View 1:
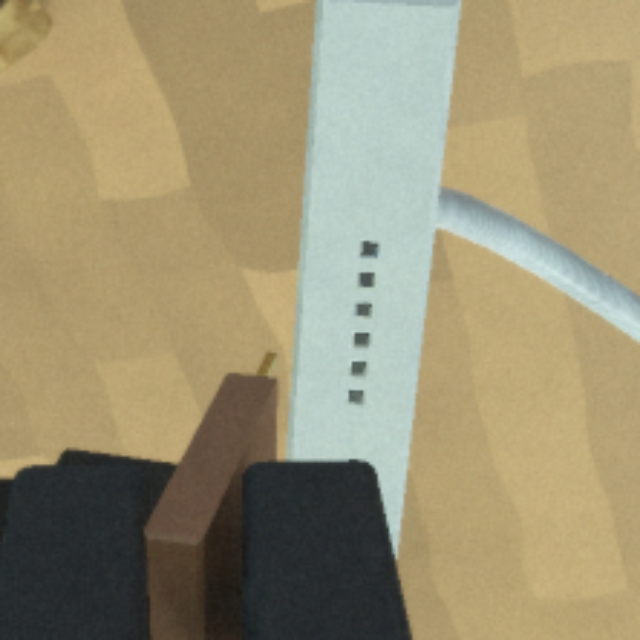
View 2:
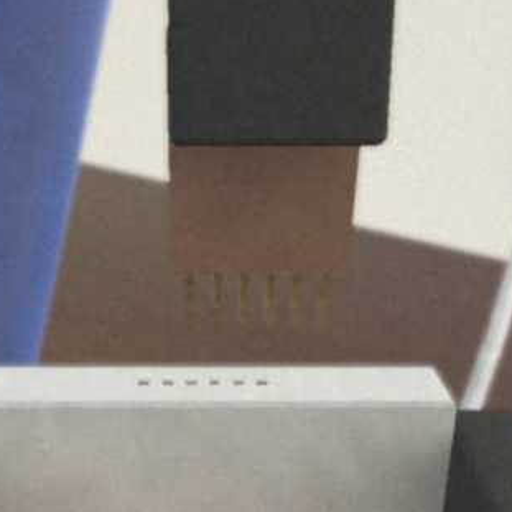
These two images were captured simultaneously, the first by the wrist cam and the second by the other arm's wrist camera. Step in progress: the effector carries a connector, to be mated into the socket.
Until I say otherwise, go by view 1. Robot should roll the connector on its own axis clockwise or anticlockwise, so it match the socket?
clockwise

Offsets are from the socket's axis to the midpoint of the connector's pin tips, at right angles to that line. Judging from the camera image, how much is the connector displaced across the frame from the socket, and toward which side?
6 mm toward the left

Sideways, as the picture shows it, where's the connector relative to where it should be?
Too far left

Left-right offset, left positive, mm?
6 mm

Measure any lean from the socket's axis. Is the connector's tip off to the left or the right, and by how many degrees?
The right, 8°

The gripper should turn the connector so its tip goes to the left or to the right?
So the tip goes to the left.

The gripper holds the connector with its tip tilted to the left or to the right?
The tip is tilted to the right.

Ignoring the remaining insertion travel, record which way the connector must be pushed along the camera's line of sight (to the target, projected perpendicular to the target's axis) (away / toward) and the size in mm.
Toward, 5 mm

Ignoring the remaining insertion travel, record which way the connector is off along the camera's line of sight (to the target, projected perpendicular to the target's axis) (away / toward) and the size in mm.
Away, 5 mm

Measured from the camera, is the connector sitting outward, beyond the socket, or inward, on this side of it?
Outward
